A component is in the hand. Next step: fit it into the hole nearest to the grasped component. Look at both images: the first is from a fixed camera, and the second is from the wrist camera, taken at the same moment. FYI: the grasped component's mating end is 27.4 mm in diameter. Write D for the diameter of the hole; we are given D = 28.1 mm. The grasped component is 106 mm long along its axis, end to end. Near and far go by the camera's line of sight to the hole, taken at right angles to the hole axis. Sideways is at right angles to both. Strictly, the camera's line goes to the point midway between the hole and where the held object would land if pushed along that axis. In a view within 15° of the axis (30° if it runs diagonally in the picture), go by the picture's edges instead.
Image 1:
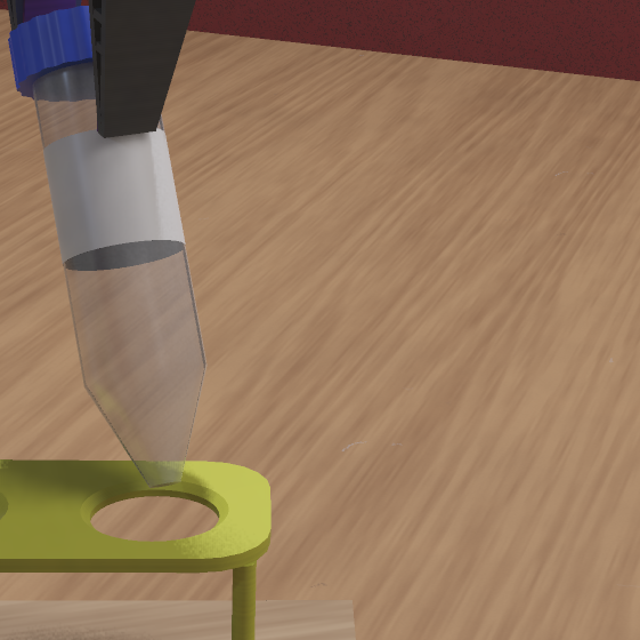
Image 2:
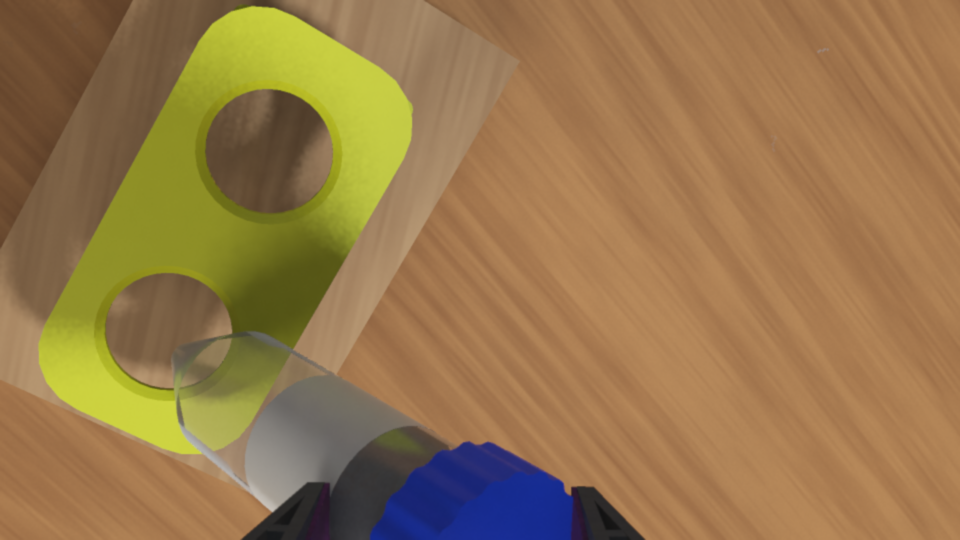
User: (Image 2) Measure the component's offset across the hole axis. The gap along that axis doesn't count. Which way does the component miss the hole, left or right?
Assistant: right
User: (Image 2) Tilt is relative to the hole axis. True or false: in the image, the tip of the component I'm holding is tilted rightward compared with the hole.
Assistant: False
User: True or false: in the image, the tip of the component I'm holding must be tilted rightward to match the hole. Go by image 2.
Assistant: True
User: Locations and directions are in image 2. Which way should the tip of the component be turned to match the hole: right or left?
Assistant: Right
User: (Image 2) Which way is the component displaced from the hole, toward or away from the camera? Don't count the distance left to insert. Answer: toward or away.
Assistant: away
